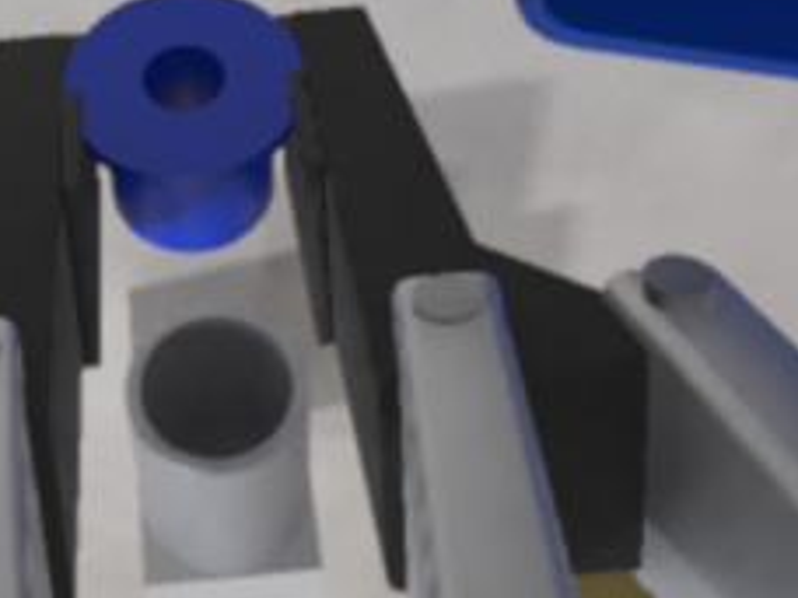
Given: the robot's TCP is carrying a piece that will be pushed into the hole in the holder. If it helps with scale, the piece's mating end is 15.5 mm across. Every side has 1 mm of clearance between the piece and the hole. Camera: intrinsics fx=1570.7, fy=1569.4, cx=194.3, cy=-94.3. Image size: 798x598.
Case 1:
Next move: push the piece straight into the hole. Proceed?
Yes. It's lined up and straight, so slide it straight in.
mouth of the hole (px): (216, 385)
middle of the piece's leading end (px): (193, 182)
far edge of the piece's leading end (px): (187, 116)
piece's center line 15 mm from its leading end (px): (184, 84)
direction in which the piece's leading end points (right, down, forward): [0.05, 0.70, 0.71]
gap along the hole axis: 41 mm
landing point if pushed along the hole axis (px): (212, 389)
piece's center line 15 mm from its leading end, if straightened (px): (184, 84)
